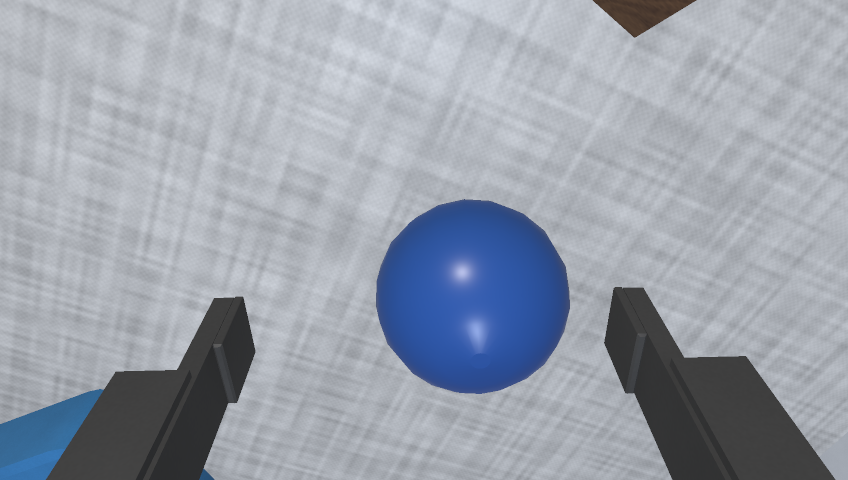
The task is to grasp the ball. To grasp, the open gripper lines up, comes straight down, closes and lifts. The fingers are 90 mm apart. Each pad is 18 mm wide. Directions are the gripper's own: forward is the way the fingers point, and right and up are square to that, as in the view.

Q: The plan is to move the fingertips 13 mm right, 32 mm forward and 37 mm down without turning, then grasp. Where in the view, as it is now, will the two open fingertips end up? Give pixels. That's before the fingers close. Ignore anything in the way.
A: [334, 350] and [604, 344]

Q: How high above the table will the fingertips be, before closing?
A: 39 mm

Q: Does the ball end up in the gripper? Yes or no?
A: Yes

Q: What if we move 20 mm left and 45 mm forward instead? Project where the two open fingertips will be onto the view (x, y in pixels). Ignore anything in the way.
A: [224, 236] and [506, 229]

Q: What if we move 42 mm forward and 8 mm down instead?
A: [287, 259] and [567, 252]
